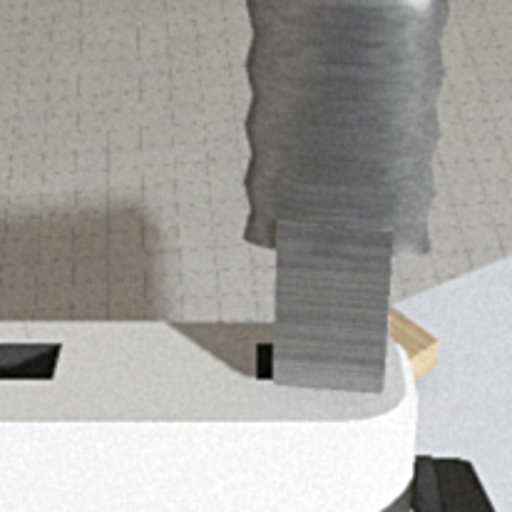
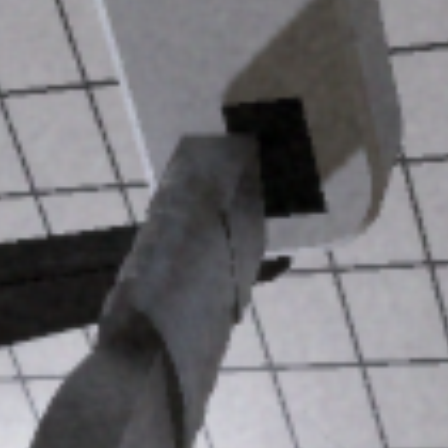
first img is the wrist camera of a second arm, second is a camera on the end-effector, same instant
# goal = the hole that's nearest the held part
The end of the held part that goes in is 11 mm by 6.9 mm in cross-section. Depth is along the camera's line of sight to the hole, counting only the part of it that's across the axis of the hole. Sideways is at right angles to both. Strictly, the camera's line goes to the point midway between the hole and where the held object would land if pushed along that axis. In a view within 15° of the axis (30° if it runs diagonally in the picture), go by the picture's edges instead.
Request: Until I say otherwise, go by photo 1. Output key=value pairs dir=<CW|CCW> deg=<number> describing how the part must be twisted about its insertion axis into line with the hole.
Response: dir=CCW deg=8

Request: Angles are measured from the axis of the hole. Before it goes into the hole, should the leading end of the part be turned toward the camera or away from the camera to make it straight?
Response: away

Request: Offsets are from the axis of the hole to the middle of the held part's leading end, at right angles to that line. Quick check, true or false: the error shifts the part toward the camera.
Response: True

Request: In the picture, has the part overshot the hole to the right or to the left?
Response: It has overshot to the right.
